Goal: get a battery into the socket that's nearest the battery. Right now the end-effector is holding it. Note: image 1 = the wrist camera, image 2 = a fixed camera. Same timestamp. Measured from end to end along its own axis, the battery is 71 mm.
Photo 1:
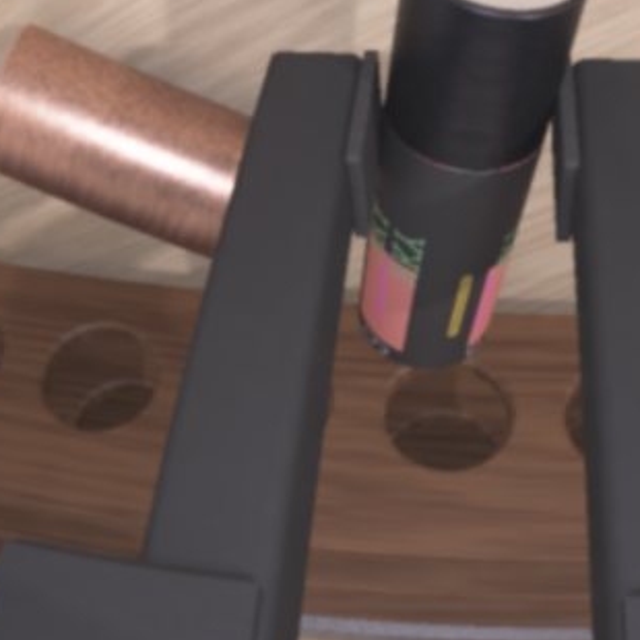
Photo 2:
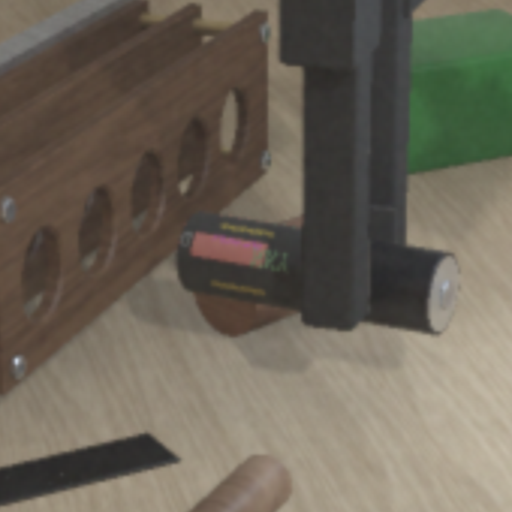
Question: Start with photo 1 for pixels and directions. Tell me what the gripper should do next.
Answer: Tilt the battery's back end 6 degrees left, pivoting on its leading end. Move the battery 5 mm right and 4 mm towards the camera. Then guide it straight in.
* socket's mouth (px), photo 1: [446, 411]
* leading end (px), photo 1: [422, 315]
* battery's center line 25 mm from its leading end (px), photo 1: [443, 218]
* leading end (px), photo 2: [194, 251]
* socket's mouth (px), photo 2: [98, 231]
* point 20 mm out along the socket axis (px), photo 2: [170, 241]
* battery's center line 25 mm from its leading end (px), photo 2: [281, 266]
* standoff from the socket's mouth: 25 mm
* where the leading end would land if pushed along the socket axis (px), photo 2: [106, 239]
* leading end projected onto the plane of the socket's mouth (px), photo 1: [422, 391]

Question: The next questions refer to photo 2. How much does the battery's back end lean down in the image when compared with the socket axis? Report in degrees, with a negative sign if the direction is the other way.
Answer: 2

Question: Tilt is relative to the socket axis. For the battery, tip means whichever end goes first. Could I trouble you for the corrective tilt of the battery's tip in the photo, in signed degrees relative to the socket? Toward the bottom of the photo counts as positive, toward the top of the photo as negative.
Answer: +2°
